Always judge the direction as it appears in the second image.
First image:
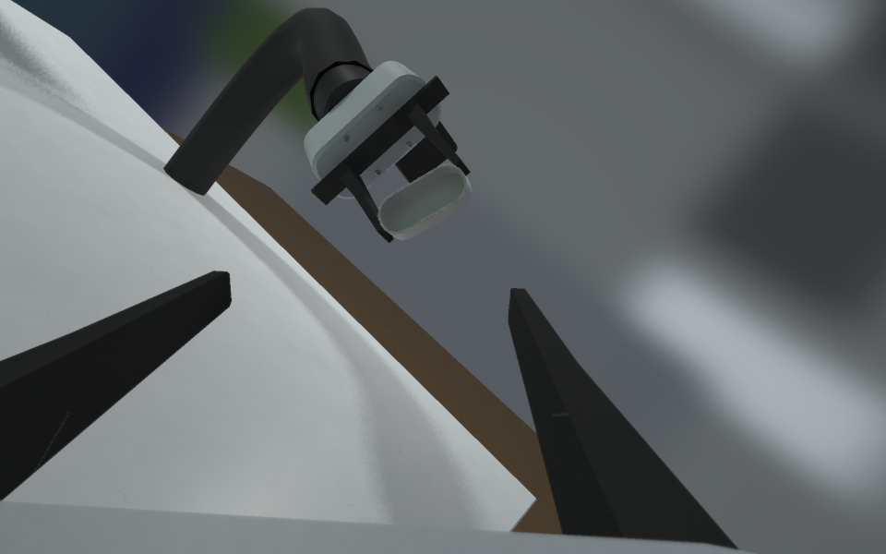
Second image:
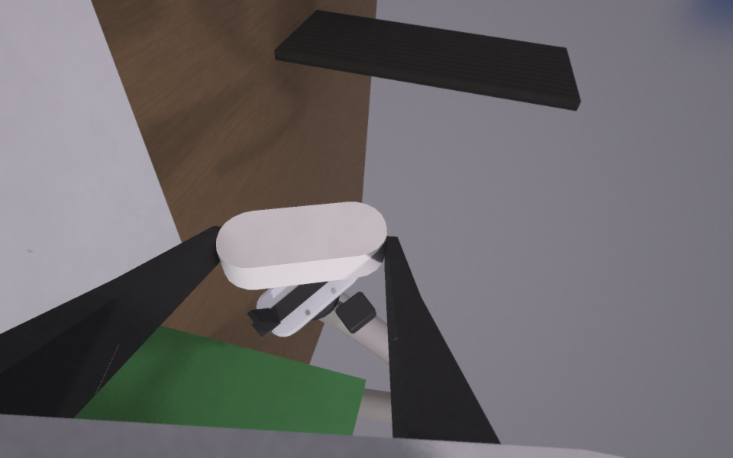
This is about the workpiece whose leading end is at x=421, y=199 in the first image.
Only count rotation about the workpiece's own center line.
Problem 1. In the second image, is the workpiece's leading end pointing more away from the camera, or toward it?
away

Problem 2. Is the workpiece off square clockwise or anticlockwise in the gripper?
anticlockwise
